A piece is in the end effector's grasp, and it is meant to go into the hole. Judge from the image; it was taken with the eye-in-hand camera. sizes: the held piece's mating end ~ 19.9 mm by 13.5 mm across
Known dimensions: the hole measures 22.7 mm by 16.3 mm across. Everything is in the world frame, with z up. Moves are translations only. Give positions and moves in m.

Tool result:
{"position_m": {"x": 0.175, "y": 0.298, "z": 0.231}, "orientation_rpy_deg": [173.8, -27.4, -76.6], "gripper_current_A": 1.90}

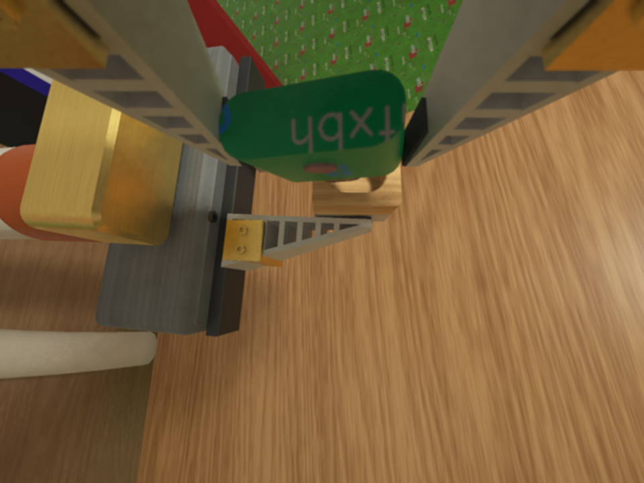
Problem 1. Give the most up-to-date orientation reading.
[173.8, -27.4, -76.6]

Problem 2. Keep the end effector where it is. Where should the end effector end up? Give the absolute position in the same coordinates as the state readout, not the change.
{"x": 0.175, "y": 0.298, "z": 0.231}
